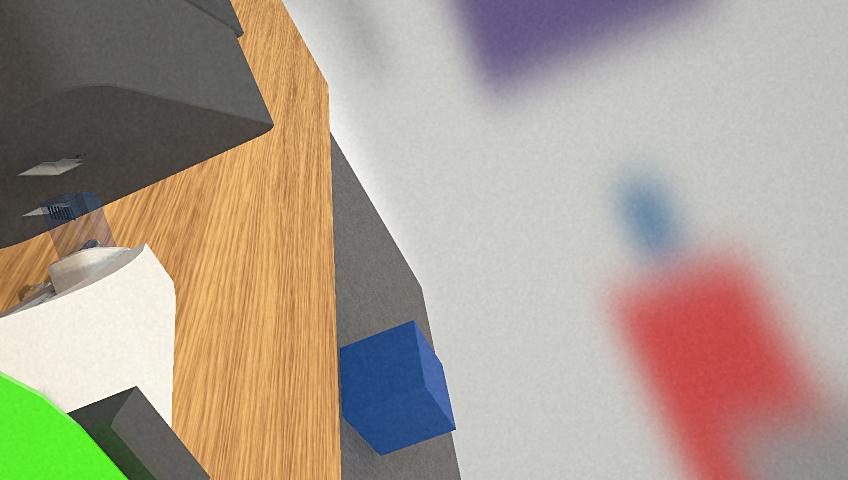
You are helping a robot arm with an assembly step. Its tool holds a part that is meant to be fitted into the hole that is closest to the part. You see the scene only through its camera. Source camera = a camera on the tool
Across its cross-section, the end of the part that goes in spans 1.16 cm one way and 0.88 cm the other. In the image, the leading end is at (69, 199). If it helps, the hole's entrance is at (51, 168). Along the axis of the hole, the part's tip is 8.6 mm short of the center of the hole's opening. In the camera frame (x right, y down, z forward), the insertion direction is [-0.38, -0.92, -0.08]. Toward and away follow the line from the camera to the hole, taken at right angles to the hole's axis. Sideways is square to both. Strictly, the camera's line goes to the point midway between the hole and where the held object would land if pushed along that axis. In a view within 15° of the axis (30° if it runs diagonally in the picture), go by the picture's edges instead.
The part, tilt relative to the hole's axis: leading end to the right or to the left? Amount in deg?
4° right
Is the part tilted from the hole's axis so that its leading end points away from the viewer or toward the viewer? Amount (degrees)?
6° away
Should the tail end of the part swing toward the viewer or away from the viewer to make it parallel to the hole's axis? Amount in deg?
6° away
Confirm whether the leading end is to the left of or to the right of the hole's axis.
Right
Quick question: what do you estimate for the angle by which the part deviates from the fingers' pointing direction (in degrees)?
64
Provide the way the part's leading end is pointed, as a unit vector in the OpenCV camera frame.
[-0.37, -0.93, 0.05]
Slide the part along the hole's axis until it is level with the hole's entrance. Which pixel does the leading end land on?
(54, 167)
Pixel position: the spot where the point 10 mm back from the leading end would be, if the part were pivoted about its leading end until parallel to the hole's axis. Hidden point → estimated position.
(87, 237)
